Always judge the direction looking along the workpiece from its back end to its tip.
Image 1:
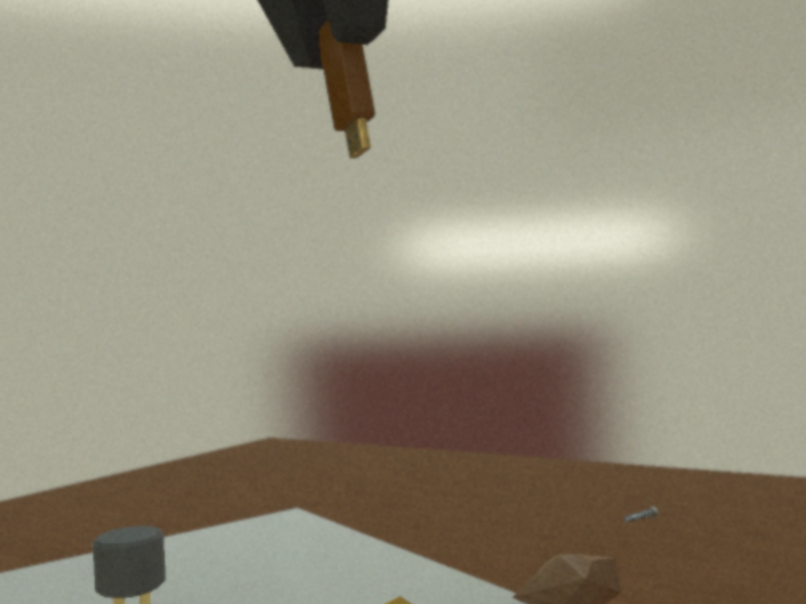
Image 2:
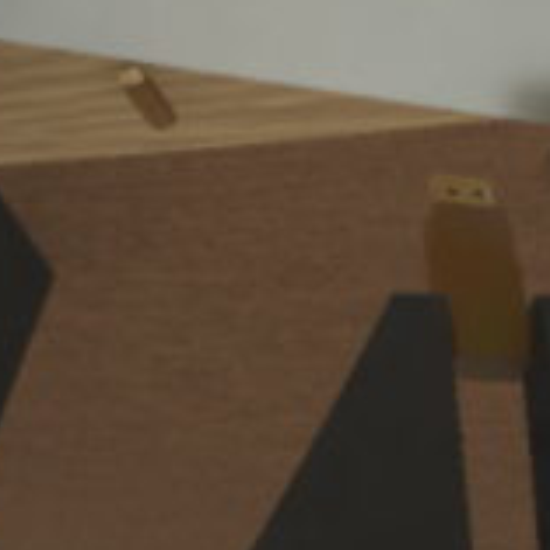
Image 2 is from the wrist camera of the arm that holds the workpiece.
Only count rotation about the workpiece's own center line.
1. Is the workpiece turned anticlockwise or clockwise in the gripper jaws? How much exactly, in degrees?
7.2° clockwise
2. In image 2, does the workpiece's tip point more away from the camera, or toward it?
Away
